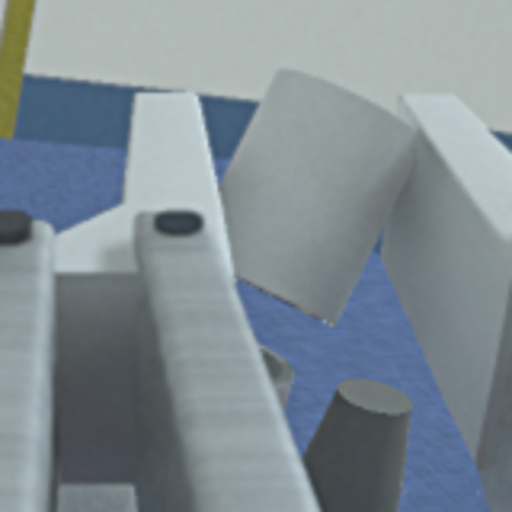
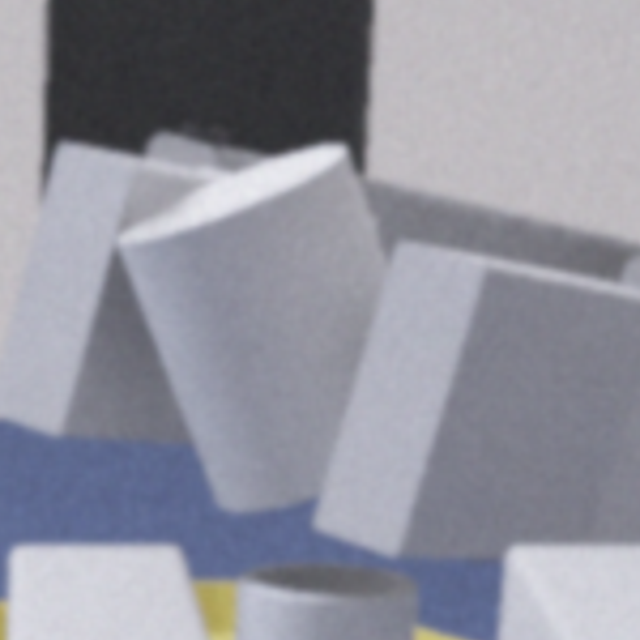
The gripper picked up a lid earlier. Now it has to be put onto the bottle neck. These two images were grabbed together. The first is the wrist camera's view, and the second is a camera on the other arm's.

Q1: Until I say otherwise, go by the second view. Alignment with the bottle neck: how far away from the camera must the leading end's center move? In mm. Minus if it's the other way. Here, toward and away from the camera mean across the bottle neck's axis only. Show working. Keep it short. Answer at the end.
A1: The second view: leading end at [330, 464], bottle neck at [328, 580]
The first view: leading end at [259, 290], bottle neck at [234, 359]
Let g be the gap along the axis, d the offset away from the second view's camera, and s the offset to the right in the second view
s ≈ -0.3 mm
In the second view it looks 9.9 mm out along the axis: 0.98 g + 0.2 d = 9.9
In the first view it looks 1.0 mm across the axis (right is positive): 0.66 d - 0.75 s = 1.0
Solving: g = 9.9 mm, d = 1.2 mm
Final answer: -1.2

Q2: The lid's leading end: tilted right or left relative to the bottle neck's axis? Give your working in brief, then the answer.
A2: Leading end at [330, 464]
20 mm back along its center line: [249, 246]
If it were straight, that would be at [342, 227]
The difference has a component of 92.3 px left
At about 12.08 px/mm, that's 92.3 / 12.08 = 7.6 mm
Its top leans asin(7.6 / 20) = 22° that way, so its leading end points right
Final answer: Right
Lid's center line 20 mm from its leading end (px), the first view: [333, 142]
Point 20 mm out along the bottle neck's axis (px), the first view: [270, 207]
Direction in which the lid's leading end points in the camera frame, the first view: [-0.45, 0.89, -0.05]
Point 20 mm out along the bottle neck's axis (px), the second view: [340, 347]
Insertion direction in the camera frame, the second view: [-0.01, 0.97, 0.25]
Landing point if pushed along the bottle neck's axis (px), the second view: [324, 577]
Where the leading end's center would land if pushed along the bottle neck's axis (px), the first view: [241, 363]

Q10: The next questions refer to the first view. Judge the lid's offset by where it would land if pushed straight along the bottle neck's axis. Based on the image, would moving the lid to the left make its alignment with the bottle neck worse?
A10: No

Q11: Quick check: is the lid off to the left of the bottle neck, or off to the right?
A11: It's off to the right.

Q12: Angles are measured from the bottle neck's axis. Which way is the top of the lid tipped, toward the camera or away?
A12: away

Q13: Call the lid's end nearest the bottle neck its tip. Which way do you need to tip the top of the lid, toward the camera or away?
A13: toward
